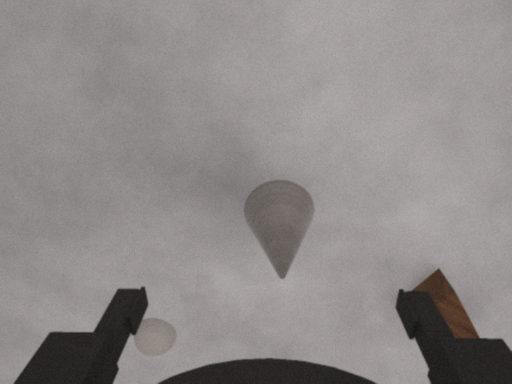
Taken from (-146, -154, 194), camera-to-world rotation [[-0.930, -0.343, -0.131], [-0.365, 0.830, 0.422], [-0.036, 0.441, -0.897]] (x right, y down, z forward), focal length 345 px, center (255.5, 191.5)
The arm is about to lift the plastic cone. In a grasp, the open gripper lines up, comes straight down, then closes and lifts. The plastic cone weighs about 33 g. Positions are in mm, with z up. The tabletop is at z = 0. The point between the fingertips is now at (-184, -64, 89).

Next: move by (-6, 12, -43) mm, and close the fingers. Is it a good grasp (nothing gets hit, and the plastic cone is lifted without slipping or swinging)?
Yes.

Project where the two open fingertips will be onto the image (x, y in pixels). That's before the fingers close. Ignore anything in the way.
(178, 257) and (366, 259)

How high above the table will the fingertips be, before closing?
46 mm
